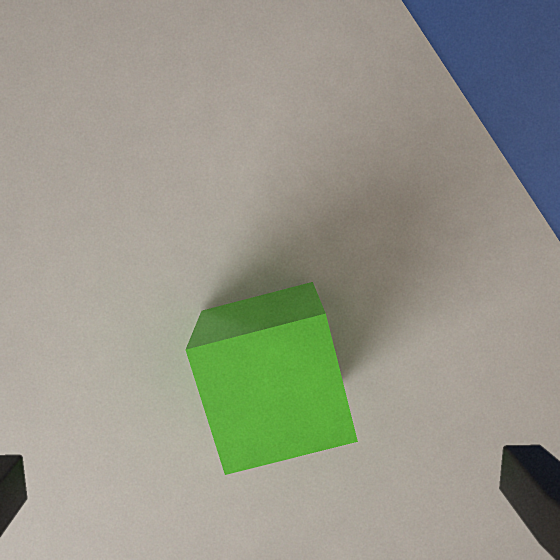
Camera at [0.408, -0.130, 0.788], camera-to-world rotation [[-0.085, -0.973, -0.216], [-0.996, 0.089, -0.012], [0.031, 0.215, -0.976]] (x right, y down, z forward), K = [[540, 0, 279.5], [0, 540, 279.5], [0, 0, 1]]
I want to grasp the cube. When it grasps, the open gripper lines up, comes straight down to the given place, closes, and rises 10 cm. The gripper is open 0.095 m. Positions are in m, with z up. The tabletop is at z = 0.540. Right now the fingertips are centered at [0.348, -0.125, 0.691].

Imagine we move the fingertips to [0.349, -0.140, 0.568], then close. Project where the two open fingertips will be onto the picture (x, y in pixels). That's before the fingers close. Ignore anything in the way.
[187, 304] and [411, 302]

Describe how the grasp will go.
It slips out as the fingers close.

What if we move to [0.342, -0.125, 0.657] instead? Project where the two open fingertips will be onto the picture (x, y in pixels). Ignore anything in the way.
[84, 422] and [446, 415]

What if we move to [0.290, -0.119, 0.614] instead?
[131, 500] and [394, 494]

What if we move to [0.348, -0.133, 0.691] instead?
[66, 473] and [540, 464]

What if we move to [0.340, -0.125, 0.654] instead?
[89, 426] and [443, 419]
